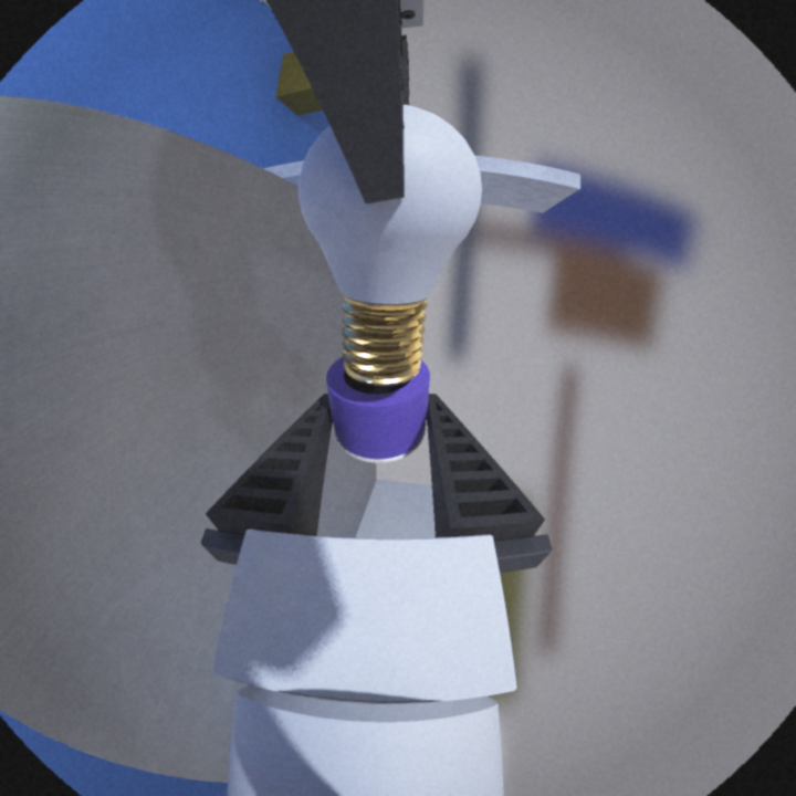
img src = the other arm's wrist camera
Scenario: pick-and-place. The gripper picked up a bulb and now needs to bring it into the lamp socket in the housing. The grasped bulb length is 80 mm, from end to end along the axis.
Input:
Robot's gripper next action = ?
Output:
Tilt the bulb's back end 3° left and 3° toward the camera, pivoting on its leading end. Shift the bulb 1.5 mm left and 12.5 mm away from the camera. Then guide it straight in.

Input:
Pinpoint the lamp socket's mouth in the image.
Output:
[377, 373]

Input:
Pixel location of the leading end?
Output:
[381, 366]

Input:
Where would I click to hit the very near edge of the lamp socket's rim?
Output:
[378, 394]

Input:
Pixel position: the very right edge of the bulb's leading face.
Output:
[417, 366]

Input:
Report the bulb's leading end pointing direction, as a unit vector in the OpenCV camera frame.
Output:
[-0.05, 0.81, 0.59]

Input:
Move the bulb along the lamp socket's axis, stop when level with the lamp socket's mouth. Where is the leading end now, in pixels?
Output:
[382, 392]

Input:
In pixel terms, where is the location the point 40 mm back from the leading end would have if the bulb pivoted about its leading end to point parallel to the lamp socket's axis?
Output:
[379, 244]
